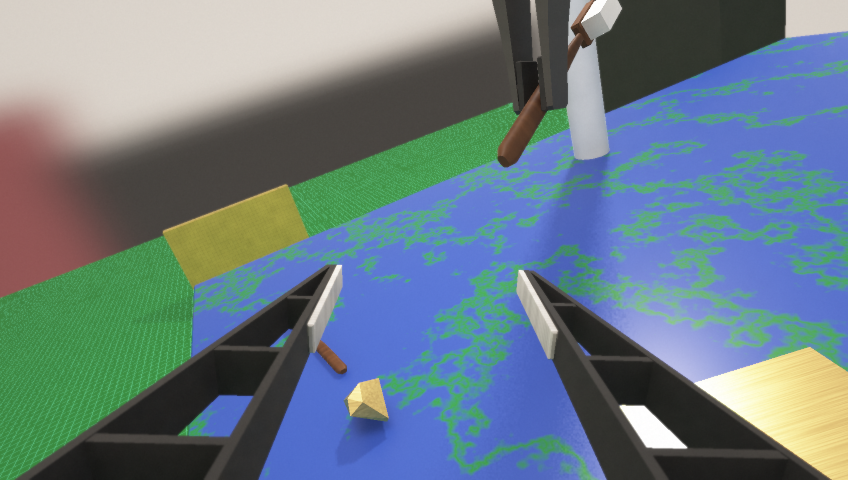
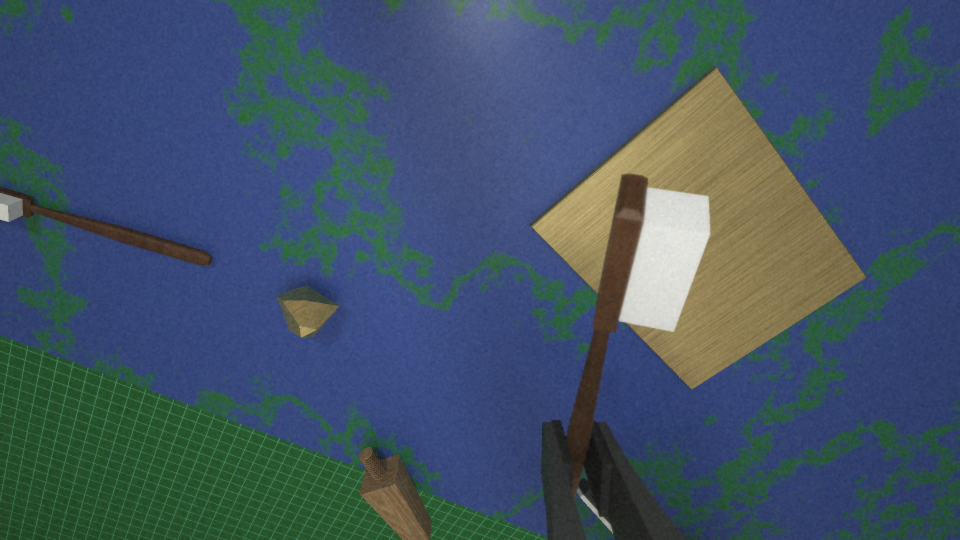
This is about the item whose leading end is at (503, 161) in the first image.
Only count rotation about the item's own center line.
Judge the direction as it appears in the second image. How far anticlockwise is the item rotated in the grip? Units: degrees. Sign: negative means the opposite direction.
-15.9

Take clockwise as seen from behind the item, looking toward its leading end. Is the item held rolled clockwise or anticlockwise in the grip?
Clockwise
